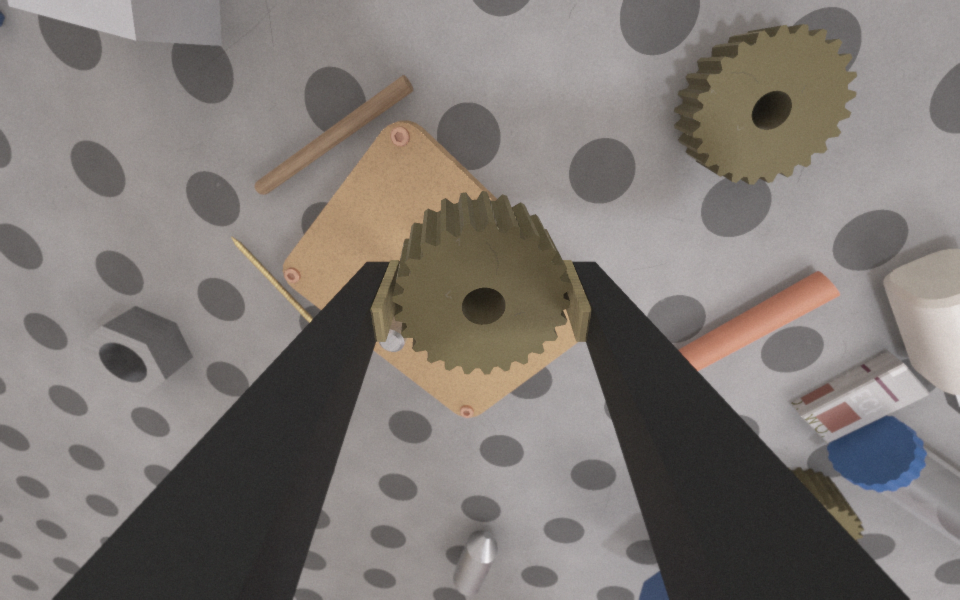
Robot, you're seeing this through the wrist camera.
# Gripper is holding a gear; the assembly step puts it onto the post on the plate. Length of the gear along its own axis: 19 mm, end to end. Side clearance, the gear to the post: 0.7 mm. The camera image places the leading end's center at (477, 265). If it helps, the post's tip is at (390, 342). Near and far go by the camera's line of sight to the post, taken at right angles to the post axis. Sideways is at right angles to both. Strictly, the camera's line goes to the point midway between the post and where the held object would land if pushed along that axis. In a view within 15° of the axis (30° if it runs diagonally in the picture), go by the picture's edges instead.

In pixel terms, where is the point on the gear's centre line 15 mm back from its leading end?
(482, 297)
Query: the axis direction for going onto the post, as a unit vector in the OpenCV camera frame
[0.12, -0.46, 0.88]
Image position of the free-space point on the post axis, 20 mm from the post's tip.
(365, 387)
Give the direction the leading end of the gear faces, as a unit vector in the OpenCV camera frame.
[-0.07, -0.51, 0.85]
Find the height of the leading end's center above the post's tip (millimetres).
4 mm
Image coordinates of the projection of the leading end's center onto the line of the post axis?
(385, 350)
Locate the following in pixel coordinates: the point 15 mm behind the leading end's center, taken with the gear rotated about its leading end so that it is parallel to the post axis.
(468, 294)
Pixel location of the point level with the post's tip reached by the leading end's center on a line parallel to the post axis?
(479, 259)
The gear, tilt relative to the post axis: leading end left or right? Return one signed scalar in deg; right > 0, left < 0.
-12
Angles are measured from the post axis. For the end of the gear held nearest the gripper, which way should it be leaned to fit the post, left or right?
left
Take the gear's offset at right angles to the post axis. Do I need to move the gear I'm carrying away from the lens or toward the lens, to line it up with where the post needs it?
I need to move it away from the lens.
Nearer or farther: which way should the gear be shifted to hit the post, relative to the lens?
Farther
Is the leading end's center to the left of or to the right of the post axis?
right
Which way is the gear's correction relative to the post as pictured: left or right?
Left
